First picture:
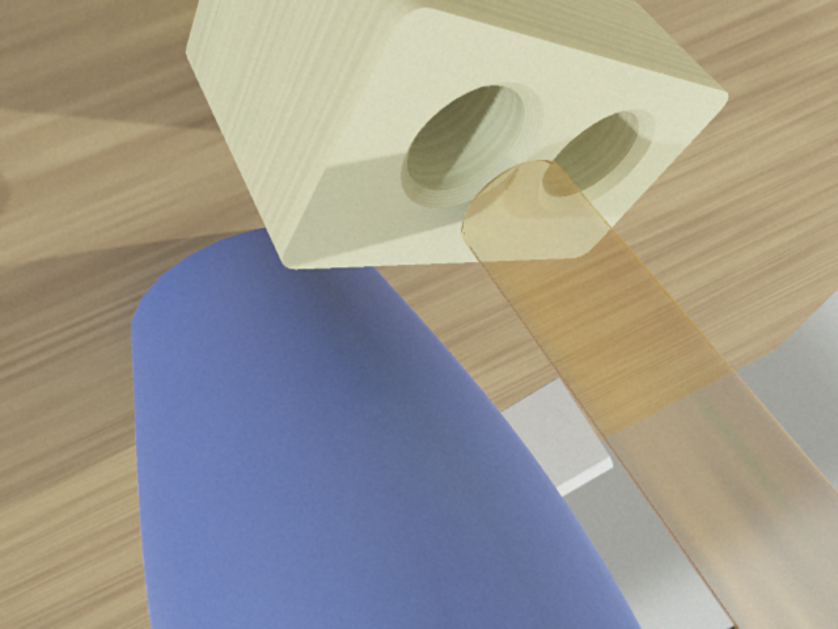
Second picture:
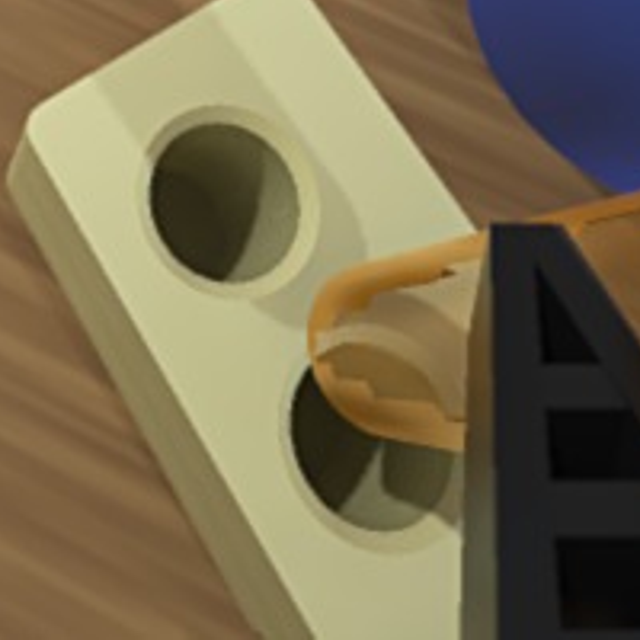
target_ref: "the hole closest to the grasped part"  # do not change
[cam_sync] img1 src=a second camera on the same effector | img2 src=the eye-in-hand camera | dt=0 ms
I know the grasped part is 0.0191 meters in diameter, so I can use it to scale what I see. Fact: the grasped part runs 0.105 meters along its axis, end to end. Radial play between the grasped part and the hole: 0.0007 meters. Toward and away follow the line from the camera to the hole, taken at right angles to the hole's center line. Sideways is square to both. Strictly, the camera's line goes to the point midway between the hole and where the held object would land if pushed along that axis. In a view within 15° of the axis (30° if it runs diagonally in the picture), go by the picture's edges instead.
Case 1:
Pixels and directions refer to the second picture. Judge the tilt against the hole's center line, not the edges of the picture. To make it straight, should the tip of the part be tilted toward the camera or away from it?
The tip should be tilted 2.3° toward the camera.

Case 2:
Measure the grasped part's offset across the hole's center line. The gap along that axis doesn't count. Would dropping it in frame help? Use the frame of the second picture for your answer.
Yes

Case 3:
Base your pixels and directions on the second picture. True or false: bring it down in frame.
True

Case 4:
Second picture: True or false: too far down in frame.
False
